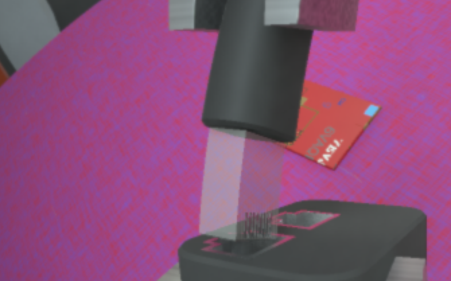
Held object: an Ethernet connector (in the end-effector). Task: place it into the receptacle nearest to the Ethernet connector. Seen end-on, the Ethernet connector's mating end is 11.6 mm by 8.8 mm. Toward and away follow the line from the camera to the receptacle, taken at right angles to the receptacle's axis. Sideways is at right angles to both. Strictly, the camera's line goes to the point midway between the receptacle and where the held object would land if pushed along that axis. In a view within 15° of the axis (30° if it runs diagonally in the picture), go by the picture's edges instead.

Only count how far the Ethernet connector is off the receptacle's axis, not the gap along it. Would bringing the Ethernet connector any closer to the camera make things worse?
Yes

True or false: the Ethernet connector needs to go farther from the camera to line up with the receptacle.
True

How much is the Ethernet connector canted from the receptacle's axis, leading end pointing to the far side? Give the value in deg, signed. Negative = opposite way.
-9

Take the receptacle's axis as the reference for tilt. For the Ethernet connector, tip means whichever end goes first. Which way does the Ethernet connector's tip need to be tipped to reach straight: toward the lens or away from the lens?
Away from the lens, by 9°.

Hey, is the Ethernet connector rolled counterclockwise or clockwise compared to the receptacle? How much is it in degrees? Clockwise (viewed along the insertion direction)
0°

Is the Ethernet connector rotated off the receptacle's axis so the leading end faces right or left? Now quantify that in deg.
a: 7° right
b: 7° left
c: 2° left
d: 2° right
b
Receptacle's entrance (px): (250, 243)
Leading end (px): (239, 237)
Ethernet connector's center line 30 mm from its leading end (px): (266, 36)
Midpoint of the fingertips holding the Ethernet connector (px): (265, 29)
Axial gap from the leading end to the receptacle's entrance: 1.3 mm
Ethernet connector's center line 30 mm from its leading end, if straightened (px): (245, 26)
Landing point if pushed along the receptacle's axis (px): (239, 245)
